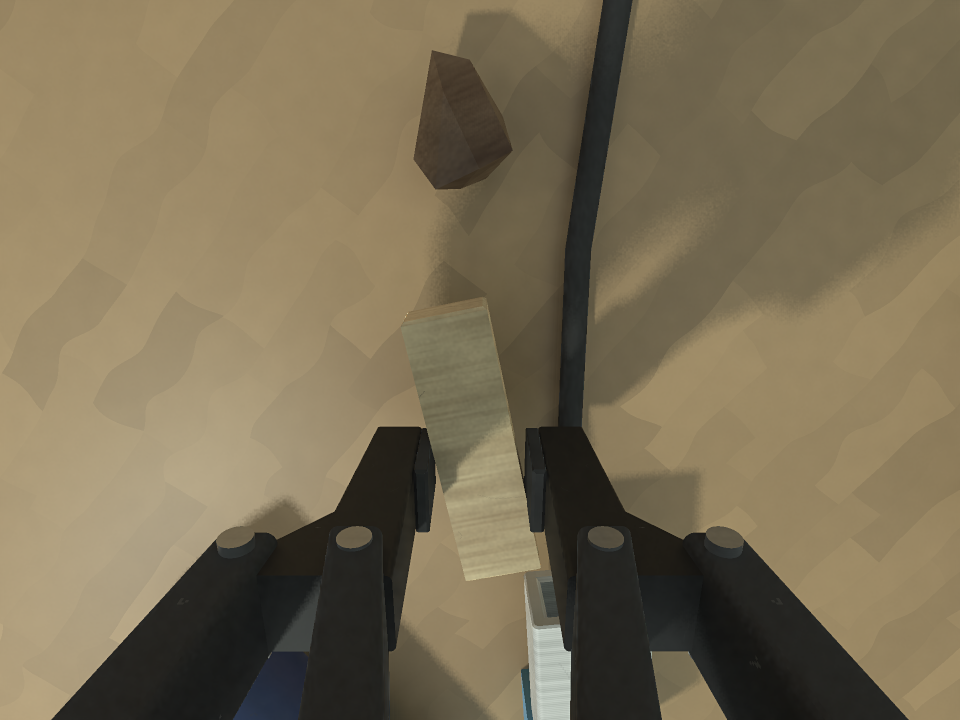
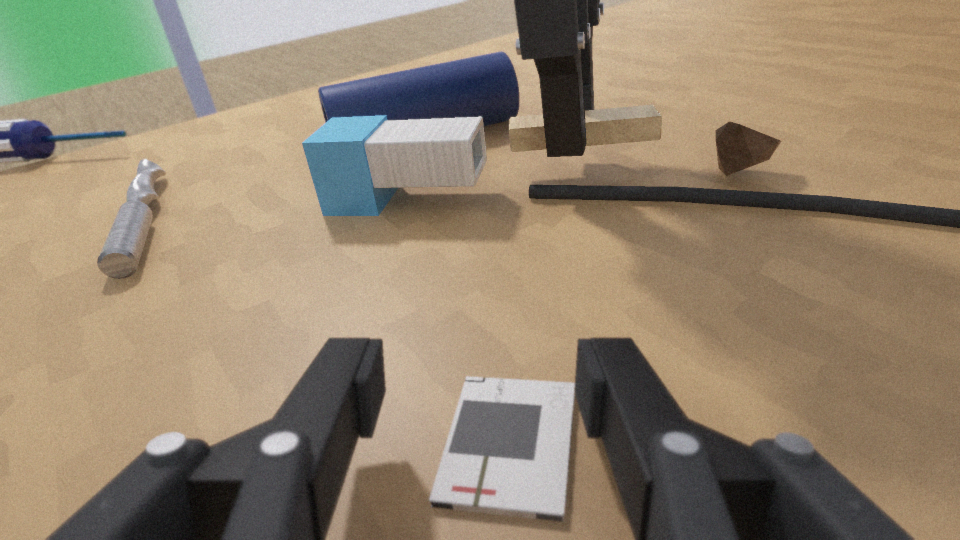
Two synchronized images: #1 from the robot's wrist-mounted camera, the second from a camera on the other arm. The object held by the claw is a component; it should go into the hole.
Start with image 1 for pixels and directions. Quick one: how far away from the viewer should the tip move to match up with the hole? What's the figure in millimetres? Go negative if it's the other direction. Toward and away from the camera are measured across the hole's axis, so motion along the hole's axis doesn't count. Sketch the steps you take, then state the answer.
Image 1: tip at x=502, y=562, hole at x=584, y=592
Image 2: tip at x=510, y=134, hole at x=479, y=150
Let g be the gap along the axis, d the offset away from image 1's camera, and s the offset to the right in image 1
s ≈ -15.9 mm
In image 1 it looks 4.9 mm out along the axis: 0.78 g + 0.63 d + 0.05 s = 4.9
In image 2 it looks -5.5 mm across the axis (down is positive): 0.97 d + 0.26 s = -5.5
Solving: g = 8.4 mm, d = -1.4 mm
Answer: 1.4
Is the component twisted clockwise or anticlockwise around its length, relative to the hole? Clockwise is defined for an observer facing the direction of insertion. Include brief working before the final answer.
Across its tip, its midline runs from x=469, y=568 to x=536, y=557
Matched to the hole, that would run from x=469, y=569 to x=536, y=556
So it's rolled about 2° clockwise
Answer: clockwise
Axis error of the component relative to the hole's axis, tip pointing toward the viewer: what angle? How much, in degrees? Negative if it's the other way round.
-1
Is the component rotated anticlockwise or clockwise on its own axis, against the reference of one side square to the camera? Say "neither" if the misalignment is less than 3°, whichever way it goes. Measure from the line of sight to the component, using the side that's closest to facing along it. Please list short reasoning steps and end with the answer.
Across its tip, its midline runs from x=469, y=568 to x=536, y=557
Square to the camera, that would run from x=469, y=571 to x=535, y=554
So it's rolled about 6° clockwise
Answer: clockwise
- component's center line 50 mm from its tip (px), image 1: x=447, y=322
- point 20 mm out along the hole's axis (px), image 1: x=582, y=505
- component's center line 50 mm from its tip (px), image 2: x=650, y=122
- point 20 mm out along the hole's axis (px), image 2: x=536, y=149
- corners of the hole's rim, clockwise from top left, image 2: x=481, y=127, x=485, y=155, x=475, y=174, x=472, y=145
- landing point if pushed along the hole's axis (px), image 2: x=487, y=135
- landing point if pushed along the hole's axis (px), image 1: x=505, y=598
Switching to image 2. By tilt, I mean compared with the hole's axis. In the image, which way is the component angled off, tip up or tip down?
Tip down
